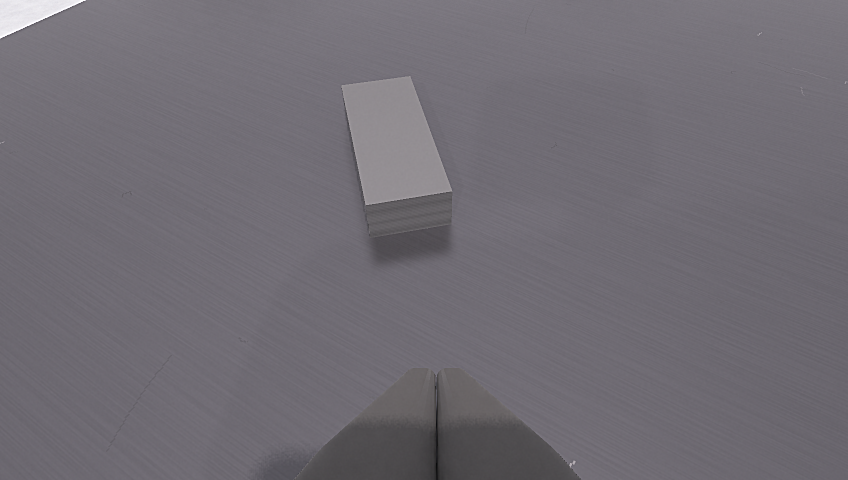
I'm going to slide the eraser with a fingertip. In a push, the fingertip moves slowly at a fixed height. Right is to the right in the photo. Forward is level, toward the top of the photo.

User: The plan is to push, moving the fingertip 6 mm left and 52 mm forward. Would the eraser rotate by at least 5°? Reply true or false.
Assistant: false
